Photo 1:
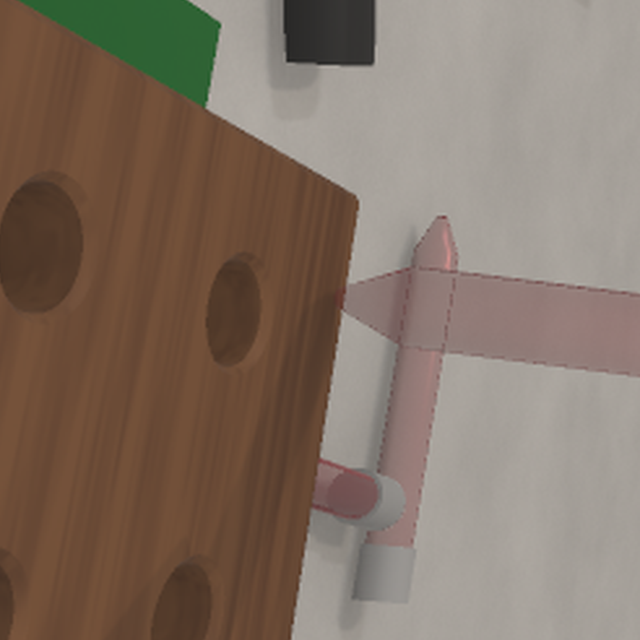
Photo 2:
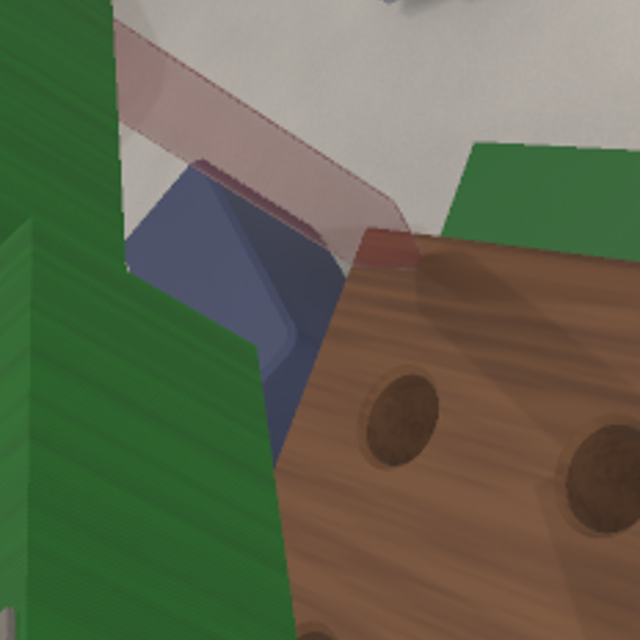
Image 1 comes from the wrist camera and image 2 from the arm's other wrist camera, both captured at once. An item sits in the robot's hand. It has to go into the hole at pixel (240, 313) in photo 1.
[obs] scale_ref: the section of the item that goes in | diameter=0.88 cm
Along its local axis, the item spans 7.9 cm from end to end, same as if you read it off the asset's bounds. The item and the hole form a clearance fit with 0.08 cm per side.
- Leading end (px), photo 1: [339, 297]
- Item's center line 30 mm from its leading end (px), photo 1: [609, 331]
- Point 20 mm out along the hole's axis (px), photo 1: [444, 328]
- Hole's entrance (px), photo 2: [397, 416]
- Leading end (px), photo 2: [415, 259]
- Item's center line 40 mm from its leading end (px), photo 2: [166, 101]
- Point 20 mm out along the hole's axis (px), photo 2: [265, 339]
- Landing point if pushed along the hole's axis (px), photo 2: [420, 262]
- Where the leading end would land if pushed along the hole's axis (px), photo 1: [332, 297]
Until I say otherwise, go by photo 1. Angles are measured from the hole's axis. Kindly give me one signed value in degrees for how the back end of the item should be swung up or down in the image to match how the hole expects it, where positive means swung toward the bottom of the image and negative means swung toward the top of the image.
-3°
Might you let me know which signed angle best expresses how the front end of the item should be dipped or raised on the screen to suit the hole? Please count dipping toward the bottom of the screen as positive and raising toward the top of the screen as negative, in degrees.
+3°
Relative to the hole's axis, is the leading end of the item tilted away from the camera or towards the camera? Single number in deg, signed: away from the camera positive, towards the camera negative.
1
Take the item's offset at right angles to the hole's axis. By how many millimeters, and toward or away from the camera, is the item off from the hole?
18 mm away from the camera.
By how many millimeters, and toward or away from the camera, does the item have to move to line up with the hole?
18 mm toward the camera.
